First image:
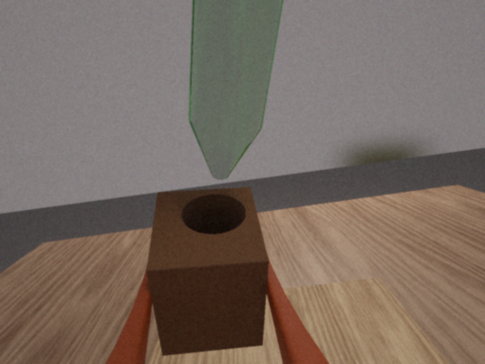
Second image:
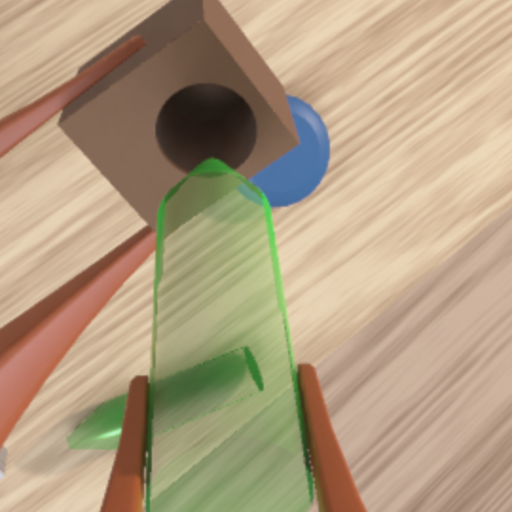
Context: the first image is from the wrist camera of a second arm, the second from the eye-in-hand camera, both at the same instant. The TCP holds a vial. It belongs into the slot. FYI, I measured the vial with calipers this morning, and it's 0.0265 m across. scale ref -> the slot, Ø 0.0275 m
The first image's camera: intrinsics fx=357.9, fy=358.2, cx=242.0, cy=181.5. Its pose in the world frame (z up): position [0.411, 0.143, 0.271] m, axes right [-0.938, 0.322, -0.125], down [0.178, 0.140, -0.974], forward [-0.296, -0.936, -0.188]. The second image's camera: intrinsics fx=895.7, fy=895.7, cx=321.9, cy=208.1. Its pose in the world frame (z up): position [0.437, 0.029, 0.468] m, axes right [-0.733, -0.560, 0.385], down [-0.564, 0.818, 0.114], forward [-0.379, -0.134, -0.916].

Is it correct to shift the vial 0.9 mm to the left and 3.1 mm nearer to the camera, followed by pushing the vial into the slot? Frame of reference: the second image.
Not yet. Swing the vial's back end 7° nearer to the camera, pivoting on its tip. Then make that move, and guide it straight in.
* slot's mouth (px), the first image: (213, 212)
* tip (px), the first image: (220, 174)
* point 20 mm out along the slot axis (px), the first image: (212, 172)
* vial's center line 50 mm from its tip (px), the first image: (233, 45)
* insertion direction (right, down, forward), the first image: [-0.01, 0.84, 0.55]
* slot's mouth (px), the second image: (206, 131)
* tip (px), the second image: (211, 170)
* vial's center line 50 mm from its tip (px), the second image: (218, 290)
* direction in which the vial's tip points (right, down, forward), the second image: [-0.13, -0.53, 0.84]
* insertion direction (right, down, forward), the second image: [-0.13, -0.43, 0.89]
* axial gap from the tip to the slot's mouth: 19.5 mm
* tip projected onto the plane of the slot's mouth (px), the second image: (210, 142)
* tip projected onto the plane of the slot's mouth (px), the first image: (221, 213)
